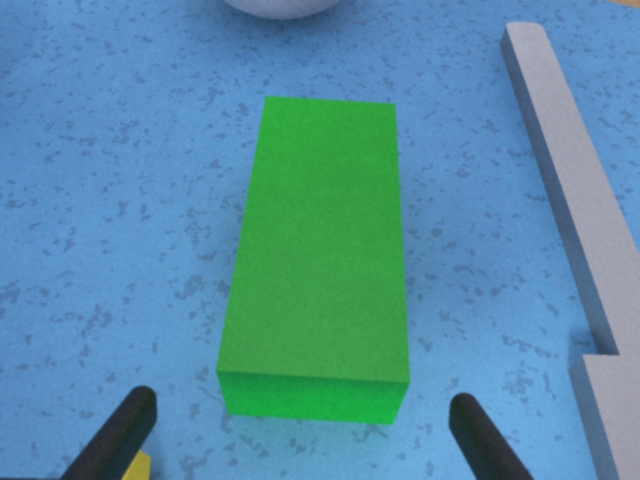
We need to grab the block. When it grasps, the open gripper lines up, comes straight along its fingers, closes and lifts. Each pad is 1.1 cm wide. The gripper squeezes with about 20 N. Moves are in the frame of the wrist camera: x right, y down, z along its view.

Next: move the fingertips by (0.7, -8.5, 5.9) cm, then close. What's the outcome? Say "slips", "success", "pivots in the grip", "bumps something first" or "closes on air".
closes on air

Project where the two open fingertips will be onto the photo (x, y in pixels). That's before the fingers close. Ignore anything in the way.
(229, 113) and (428, 119)

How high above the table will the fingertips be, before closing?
5.8 cm

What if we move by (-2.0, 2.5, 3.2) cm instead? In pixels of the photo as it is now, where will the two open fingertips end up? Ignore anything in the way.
(123, 455) and (355, 459)

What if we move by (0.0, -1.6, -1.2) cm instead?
(143, 351) and (460, 358)

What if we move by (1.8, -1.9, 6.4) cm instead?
(262, 298) and (455, 303)

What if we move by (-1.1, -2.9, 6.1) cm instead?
(180, 271) and (377, 276)
